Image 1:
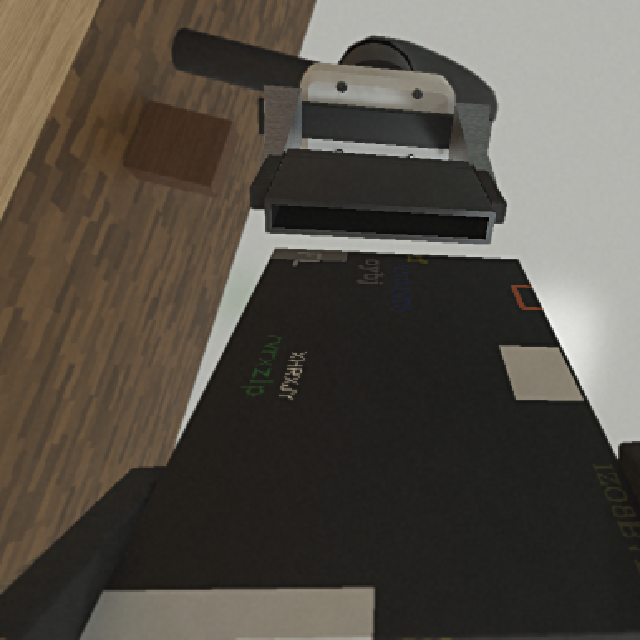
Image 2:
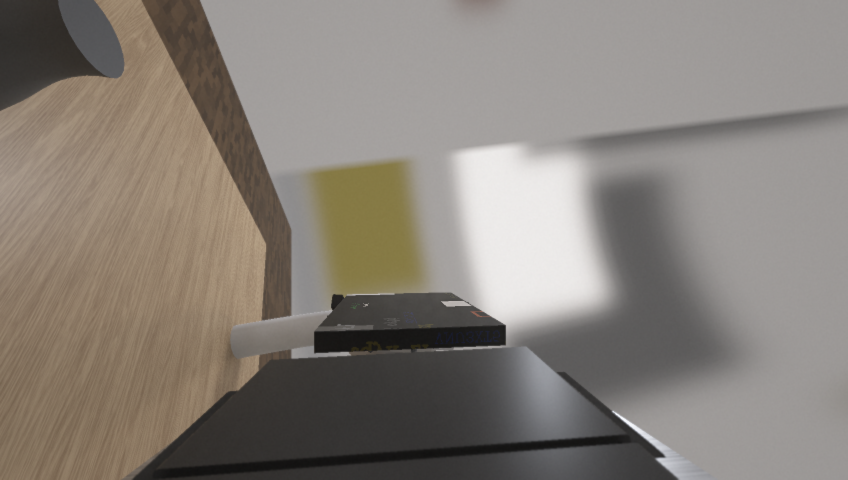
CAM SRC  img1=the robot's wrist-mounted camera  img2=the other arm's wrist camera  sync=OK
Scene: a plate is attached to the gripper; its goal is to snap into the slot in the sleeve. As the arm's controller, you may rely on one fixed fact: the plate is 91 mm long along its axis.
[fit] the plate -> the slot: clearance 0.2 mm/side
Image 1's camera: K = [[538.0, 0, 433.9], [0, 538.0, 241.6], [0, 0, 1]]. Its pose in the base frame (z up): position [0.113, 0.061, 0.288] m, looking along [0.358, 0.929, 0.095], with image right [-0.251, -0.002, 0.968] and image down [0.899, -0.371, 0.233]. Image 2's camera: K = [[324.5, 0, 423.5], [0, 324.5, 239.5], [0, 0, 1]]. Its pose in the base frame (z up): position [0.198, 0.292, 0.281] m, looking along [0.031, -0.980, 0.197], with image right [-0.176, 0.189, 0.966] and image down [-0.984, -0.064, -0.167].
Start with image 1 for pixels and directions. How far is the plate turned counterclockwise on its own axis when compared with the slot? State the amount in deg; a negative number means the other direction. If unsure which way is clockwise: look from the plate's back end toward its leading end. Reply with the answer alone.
1.4

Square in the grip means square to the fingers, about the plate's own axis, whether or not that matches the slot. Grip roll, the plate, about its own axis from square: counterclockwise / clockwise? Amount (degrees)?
clockwise, 4.4°

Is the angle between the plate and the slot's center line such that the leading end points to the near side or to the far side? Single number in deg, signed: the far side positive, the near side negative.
3.4

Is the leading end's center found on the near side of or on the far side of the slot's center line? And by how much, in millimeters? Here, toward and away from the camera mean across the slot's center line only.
far side, 2.5 mm

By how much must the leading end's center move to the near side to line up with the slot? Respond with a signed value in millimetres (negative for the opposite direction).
2.5
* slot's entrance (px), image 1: (382, 222)
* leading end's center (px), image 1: (398, 265)
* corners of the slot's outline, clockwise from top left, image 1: (271, 204), (489, 217), (485, 239), (271, 227)
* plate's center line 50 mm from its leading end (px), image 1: (400, 392)
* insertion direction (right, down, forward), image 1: [-0.11, -0.45, 0.89]
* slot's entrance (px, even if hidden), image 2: (402, 374)
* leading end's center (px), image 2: (413, 338)
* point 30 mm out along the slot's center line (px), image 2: (401, 337)
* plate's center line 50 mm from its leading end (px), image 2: (404, 311)
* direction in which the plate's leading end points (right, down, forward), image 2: [0.12, -0.04, -0.99]
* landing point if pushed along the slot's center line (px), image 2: (417, 365)
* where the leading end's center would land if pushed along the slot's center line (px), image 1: (394, 229)
